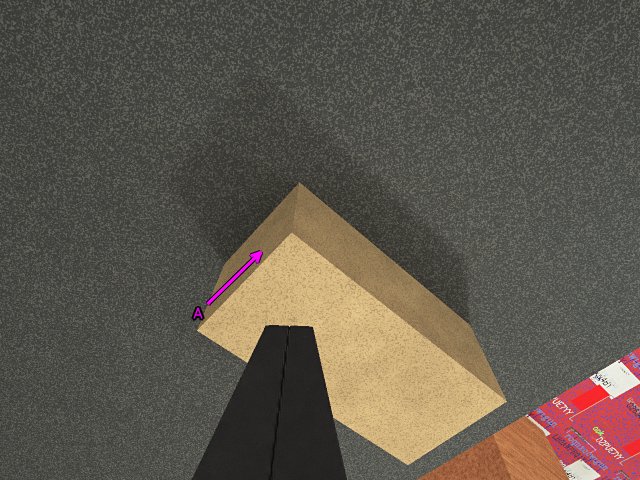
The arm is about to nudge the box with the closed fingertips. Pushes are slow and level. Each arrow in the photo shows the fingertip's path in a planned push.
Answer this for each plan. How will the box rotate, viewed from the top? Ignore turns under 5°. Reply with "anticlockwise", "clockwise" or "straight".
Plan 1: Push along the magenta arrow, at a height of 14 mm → clockwise
